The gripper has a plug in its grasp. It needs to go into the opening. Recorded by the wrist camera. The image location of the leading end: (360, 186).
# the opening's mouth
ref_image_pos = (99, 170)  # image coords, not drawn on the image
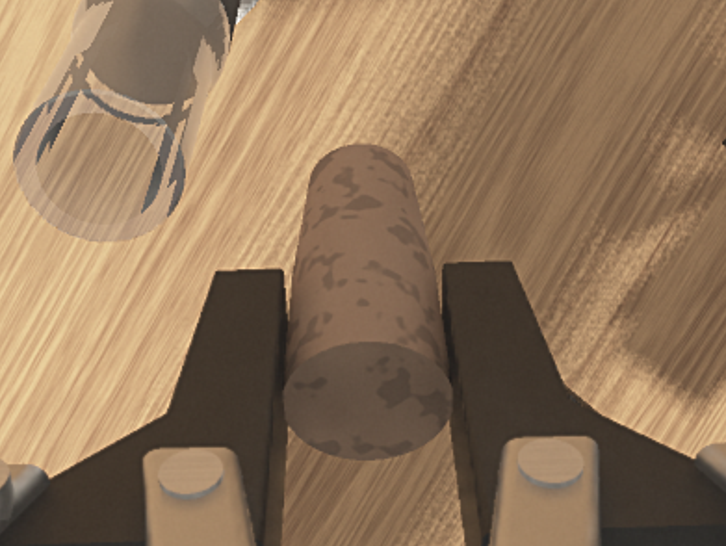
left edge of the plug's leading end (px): (309, 177)
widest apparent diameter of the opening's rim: 128 px
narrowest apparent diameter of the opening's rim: 109 px
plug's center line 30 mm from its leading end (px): (367, 383)
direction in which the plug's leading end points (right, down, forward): [0.00, -0.61, 0.79]
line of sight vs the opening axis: 29 degrees
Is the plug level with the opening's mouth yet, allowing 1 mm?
no
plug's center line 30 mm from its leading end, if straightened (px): (366, 343)
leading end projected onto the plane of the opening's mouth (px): (359, 146)
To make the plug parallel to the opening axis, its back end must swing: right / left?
left
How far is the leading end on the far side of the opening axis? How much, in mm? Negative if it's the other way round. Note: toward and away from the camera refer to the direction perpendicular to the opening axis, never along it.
-10
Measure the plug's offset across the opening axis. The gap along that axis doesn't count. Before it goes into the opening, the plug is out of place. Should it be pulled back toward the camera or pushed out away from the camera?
Pushed out
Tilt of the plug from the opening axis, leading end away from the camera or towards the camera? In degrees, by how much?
towards, 9 degrees
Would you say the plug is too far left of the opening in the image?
No
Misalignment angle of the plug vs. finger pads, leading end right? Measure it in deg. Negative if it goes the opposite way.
0
